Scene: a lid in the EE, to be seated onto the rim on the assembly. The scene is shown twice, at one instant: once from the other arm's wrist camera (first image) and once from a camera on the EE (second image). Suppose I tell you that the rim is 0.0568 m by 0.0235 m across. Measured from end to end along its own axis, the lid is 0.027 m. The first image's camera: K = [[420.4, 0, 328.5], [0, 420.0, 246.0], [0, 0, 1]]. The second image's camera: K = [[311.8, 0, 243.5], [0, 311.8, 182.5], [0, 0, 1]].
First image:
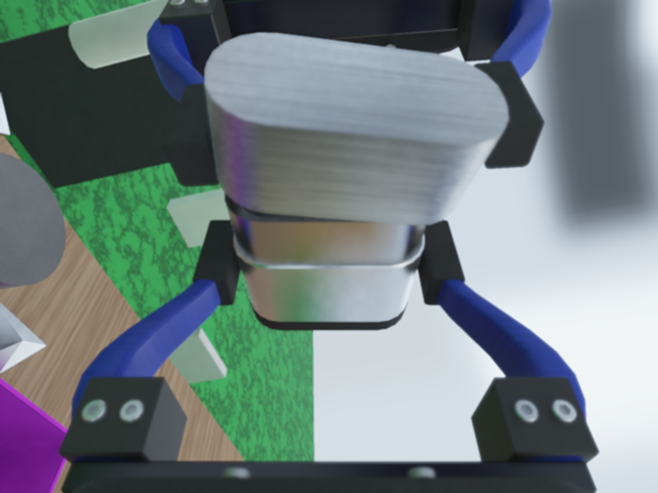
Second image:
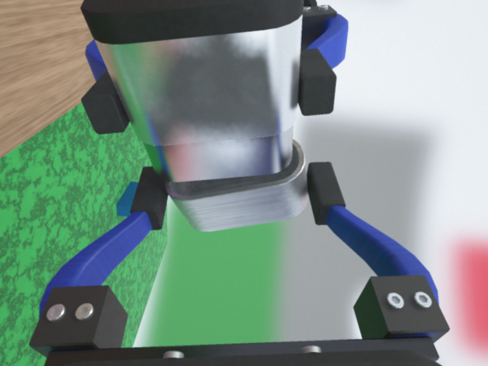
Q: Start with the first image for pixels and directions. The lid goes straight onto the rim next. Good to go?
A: Not yet. Tilt the lid's tail end 7.6° left and 4.0° farther from the camera, pivoting on its leading end. Shift the lid 3.2 mm left and 1.6 mm farther from the camera. Then slide it straight on.

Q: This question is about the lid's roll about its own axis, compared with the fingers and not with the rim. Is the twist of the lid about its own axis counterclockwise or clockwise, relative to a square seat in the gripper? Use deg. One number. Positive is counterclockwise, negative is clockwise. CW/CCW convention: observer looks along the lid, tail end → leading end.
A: -0.7

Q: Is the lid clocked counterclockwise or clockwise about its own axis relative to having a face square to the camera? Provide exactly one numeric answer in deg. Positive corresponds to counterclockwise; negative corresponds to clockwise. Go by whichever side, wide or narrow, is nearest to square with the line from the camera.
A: 10.3
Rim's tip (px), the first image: [328, 189]
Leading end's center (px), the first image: [341, 174]
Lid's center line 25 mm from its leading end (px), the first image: [359, 93]
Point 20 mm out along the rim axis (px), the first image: [328, 129]
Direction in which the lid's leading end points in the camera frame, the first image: [-0.13, 0.53, 0.84]
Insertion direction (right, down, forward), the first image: [0.00, 0.60, 0.80]
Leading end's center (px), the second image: [232, 166]
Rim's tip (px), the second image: [222, 157]
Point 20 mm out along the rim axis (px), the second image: [228, 189]
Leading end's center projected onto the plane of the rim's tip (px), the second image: [230, 154]
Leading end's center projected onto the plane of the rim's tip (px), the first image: [340, 193]
